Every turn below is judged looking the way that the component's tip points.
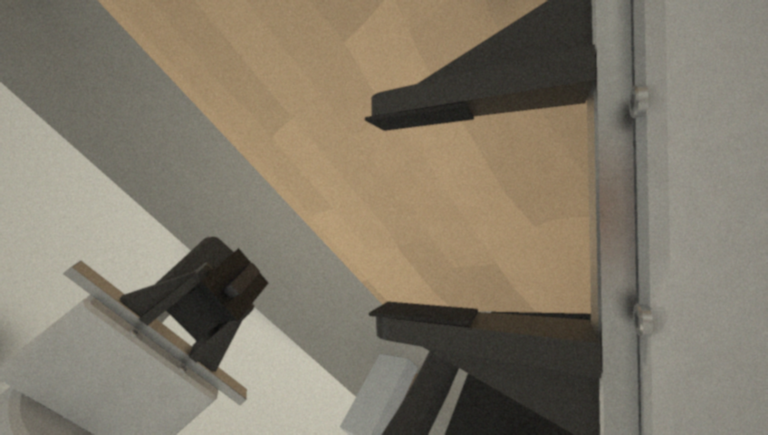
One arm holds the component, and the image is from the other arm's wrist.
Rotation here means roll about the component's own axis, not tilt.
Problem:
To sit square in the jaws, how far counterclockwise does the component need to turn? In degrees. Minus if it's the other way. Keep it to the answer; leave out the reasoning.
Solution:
-7
